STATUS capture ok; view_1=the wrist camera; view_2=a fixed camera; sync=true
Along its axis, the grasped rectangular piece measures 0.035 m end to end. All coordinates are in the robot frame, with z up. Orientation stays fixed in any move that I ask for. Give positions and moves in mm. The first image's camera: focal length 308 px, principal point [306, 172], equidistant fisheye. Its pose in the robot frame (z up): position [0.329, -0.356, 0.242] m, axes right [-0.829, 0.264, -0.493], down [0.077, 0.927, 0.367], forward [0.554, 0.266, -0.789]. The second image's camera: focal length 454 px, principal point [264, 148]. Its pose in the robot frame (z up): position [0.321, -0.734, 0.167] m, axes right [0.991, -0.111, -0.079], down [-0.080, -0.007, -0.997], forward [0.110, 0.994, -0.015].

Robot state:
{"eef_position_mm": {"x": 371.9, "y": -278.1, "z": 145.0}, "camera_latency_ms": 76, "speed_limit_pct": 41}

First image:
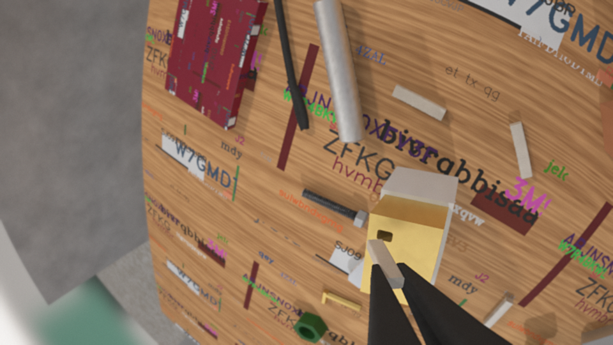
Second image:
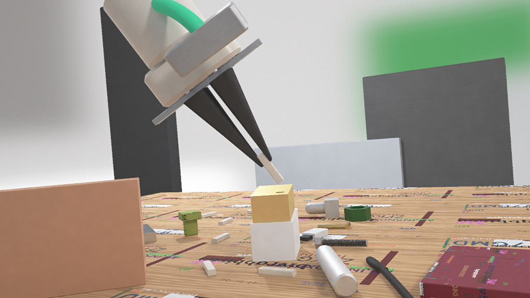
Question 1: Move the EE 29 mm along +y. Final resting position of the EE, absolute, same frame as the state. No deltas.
{"x": 371.9, "y": -249.1, "z": 145.0}
